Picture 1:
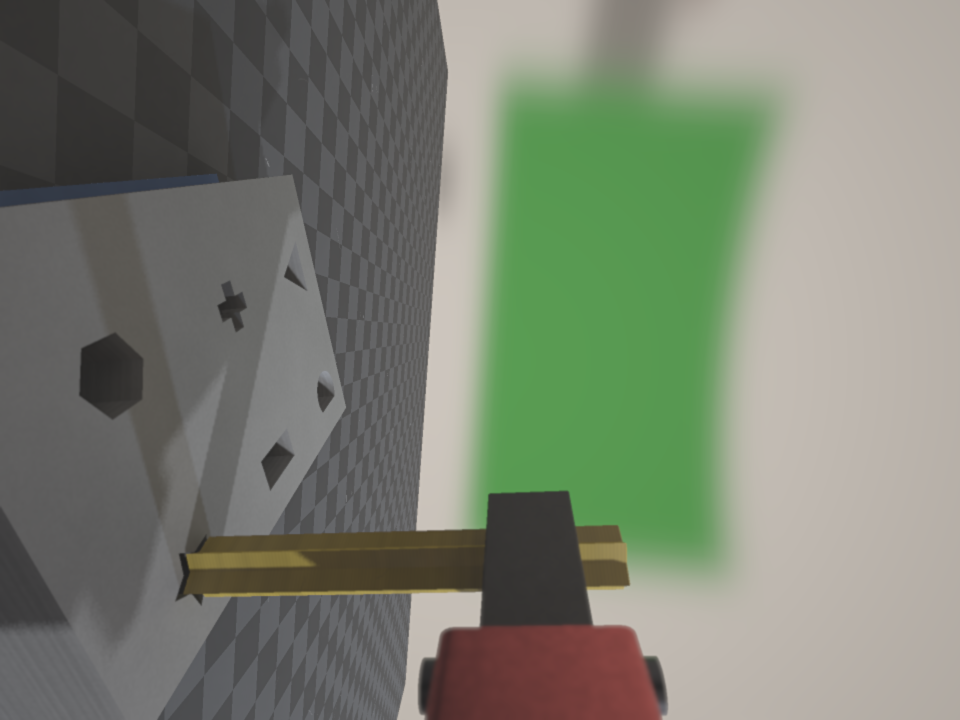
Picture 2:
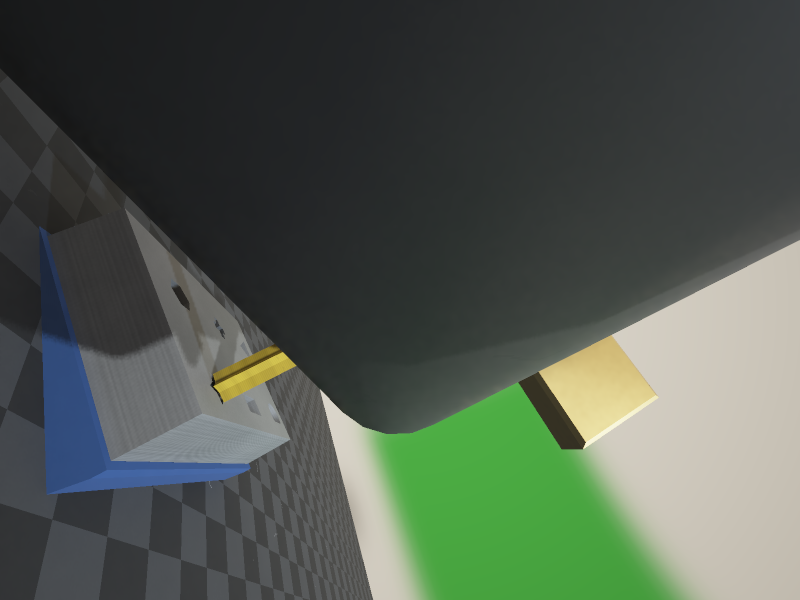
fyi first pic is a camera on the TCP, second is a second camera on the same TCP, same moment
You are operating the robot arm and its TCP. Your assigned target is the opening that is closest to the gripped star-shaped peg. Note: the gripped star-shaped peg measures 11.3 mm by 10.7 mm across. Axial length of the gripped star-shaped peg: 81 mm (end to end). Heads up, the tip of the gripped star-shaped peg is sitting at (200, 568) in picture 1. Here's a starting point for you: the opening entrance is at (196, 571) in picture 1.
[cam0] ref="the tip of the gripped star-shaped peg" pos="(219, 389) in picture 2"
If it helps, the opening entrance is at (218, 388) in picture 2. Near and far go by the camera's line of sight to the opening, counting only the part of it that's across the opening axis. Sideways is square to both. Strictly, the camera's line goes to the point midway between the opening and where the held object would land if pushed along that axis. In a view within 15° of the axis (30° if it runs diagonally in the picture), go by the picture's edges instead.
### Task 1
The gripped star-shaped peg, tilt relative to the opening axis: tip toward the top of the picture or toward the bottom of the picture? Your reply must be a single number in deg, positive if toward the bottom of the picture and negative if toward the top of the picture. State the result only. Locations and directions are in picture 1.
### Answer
-1
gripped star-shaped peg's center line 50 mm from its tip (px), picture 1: (456, 562)
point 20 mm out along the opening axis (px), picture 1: (297, 566)
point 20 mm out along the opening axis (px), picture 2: (272, 361)
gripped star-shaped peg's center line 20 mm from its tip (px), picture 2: (273, 362)
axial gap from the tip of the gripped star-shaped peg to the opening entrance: 0.3 mm
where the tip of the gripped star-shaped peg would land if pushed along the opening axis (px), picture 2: (219, 389)
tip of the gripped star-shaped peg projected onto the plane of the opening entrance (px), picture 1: (199, 568)
